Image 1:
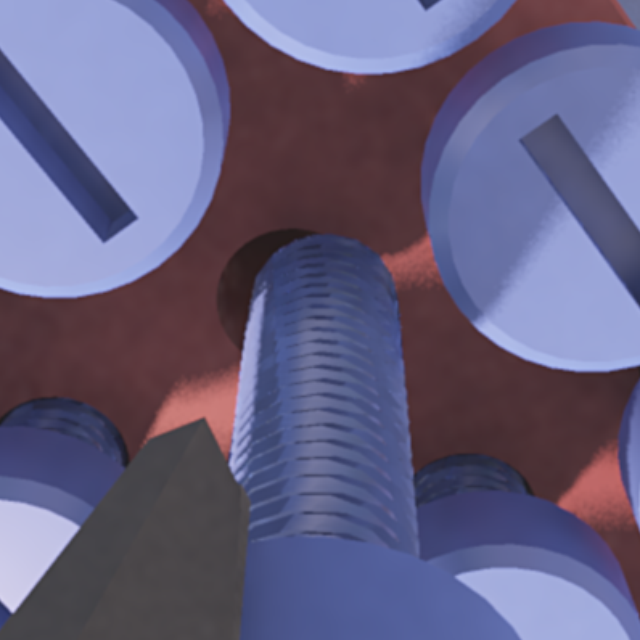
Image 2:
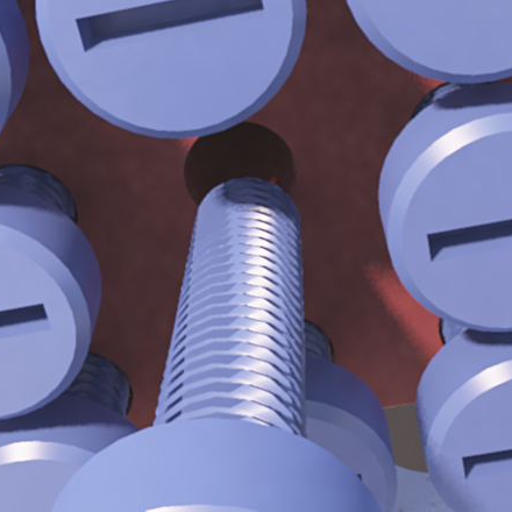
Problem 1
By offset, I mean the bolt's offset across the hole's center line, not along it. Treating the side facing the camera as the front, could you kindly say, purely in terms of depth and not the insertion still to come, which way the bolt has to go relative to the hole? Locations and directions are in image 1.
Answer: Toward the back
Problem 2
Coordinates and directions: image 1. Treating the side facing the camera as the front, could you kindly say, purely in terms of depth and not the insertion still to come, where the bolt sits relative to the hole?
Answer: In front of it
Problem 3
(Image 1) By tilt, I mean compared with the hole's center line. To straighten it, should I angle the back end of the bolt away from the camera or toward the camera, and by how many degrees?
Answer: Toward the camera, 2 degrees
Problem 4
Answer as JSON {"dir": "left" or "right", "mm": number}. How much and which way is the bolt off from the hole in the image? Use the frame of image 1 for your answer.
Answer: {"dir": "right", "mm": 5}
